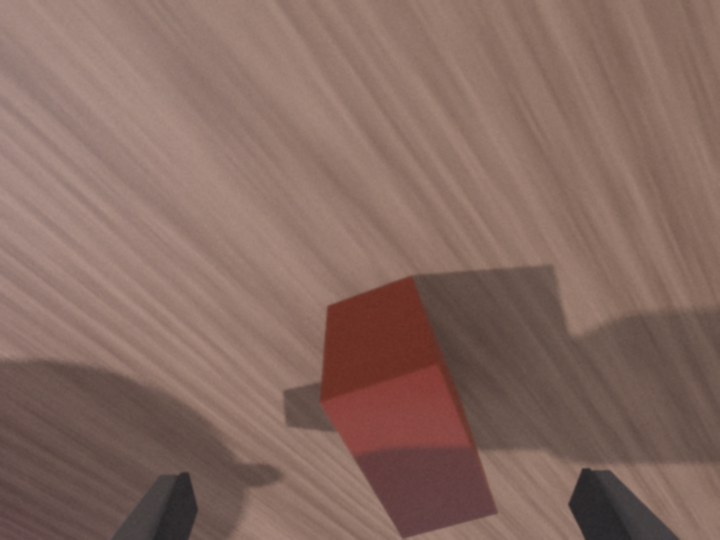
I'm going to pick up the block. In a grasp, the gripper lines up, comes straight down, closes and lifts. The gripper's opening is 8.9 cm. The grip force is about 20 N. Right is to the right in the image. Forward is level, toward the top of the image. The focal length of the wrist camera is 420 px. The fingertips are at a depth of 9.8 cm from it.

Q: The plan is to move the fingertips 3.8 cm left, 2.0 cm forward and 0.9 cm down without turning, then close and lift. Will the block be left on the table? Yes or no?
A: Yes
